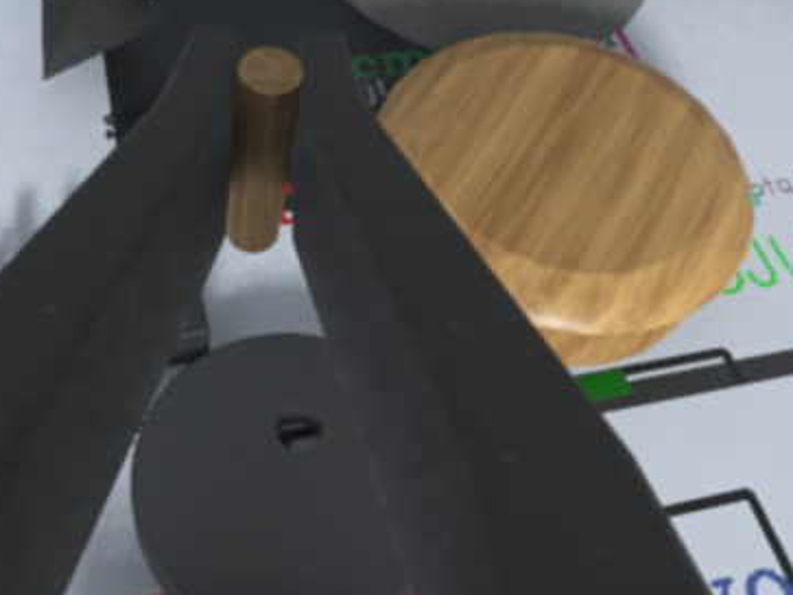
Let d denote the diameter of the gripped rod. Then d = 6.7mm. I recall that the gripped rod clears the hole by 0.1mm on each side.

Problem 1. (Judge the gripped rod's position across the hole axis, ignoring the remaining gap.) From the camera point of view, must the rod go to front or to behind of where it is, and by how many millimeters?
To front, 8.0 mm
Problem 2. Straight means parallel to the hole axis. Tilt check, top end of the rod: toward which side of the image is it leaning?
Right
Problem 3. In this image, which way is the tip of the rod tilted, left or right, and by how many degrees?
Left, 2 degrees
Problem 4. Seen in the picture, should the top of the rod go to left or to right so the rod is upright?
left
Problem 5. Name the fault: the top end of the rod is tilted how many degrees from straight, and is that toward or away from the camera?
2 degrees toward the camera
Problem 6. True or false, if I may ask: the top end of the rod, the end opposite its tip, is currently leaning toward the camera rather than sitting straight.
True
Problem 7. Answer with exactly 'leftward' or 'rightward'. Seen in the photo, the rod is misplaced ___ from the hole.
leftward
